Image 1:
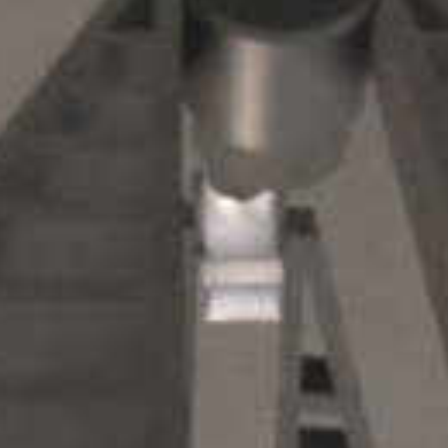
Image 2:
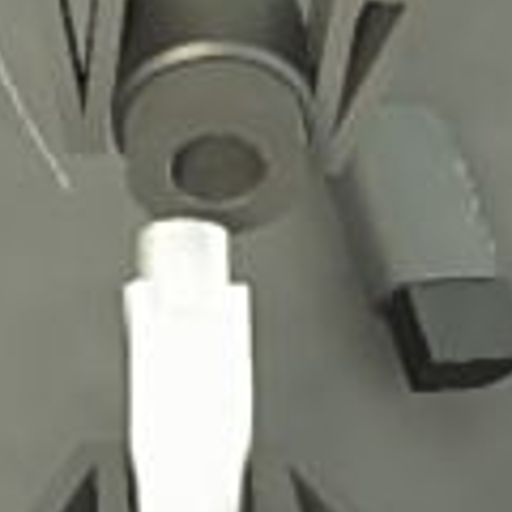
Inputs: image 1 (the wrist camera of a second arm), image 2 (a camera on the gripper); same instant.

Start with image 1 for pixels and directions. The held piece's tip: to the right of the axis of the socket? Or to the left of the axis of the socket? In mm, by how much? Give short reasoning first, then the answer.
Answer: Leading end at [238, 168], socket at [270, 133]
Gap along the axis ≈ 7.7 mm
Pushed straight in, it lands at [240, 122]
Its miss has a component of 30.4 px to the left
Scale that way ≈ 8.36 px/mm
Offset = 30.4 / 8.36 = 3.6 mm
So: left, 3.6 mm
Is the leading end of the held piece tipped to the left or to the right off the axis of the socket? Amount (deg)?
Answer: left, 1 degree
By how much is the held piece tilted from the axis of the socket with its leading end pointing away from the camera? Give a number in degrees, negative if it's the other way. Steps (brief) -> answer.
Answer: Leading end at [238, 168]
50 mm back along its center line: [241, 281]
If it were straight, that would be at [230, 426]
The difference has a component of 124.0 px further from the camera
At about 5.84 px/mm, that's 124.0 / 5.84 = 21.2 mm
Its tail end leans asin(21.2 / 50) = 25° that way, so its leading end points nearer to the camera
So: -25
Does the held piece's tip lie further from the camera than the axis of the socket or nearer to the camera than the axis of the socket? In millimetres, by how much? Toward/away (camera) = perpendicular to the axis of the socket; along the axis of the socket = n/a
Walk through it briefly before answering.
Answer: Image 1: leading end at [238, 168], socket at [270, 133]
Image 2: leading end at [183, 234], socket at [216, 172]
Let g be the gap along the axis, d the offset away from image 1's camera, and s the offset to the right in image 1
s ≈ -3.6 mm
In image 1 it looks 4.5 mm out along the axis: 0.72 g - 0.7 d - 0.01 s = 4.5
In image 2 it looks 6.0 mm out along the axis: 0.68 g + 0.72 d + 0.09 s = 6.0
Solving: g = 7.7 mm, d = 1.5 mm
So: further, 1.5 mm
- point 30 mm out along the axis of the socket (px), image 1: [262, 303]
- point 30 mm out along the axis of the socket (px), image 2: [232, 398]
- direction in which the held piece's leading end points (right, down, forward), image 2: [0.00, -0.93, 0.37]
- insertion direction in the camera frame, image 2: [0.01, -0.69, 0.73]
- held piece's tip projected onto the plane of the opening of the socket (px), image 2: [180, 182]
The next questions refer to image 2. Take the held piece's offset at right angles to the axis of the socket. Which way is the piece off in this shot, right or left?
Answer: It's off to the left.
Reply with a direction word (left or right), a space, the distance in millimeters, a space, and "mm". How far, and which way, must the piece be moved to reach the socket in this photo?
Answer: right 3.8 mm
